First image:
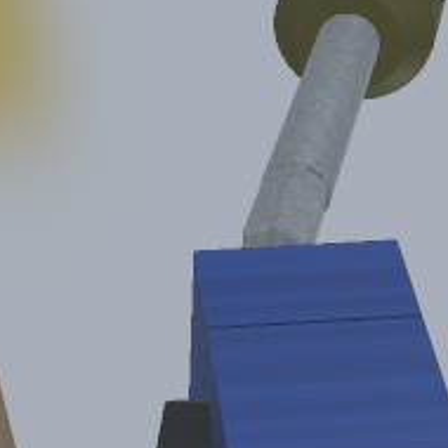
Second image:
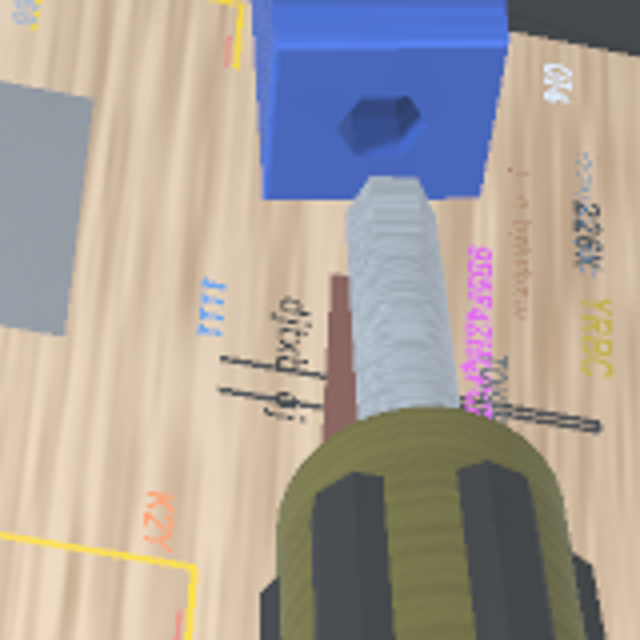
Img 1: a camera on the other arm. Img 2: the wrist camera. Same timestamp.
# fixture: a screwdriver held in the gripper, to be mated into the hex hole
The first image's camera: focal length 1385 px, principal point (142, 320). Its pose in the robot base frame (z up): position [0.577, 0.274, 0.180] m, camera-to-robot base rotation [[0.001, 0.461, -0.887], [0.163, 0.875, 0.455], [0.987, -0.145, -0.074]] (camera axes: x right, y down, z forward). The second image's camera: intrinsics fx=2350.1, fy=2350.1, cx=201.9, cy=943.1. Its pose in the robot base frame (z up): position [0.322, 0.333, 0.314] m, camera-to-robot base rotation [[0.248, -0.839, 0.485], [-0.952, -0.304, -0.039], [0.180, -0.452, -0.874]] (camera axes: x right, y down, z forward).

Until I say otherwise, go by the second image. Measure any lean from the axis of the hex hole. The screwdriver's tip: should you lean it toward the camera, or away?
toward
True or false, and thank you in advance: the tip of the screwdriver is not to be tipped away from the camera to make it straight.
True
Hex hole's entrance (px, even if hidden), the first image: (287, 319)
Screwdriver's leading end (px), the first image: (273, 253)
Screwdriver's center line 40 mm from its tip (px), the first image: (347, 44)
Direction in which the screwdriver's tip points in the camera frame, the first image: [-0.28, 0.63, -0.73]
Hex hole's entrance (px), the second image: (381, 127)
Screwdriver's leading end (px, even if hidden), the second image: (390, 211)
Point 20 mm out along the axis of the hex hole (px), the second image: (400, 328)
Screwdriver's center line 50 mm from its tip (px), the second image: (425, 591)
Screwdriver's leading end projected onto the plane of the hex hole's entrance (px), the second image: (382, 125)
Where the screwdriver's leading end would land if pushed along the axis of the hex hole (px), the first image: (288, 319)
